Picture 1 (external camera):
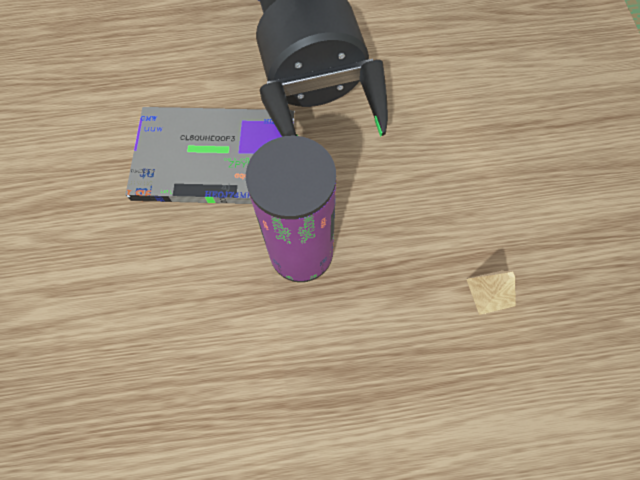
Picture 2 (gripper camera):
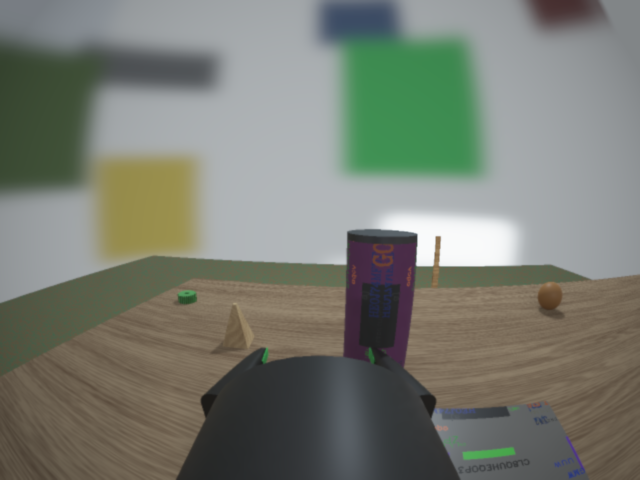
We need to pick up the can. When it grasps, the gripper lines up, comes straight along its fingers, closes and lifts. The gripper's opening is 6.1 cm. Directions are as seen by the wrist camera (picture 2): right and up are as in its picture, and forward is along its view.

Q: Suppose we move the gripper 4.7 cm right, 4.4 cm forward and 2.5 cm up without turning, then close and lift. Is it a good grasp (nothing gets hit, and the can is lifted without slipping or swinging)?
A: Yes.

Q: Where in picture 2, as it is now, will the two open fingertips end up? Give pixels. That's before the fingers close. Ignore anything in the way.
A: (340, 297) and (418, 295)

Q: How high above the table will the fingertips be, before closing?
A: 8.6 cm

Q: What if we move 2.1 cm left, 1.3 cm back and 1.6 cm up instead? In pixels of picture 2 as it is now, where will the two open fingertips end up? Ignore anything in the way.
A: (226, 332) and (336, 335)

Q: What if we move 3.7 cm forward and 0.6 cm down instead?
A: (277, 338) and (359, 338)
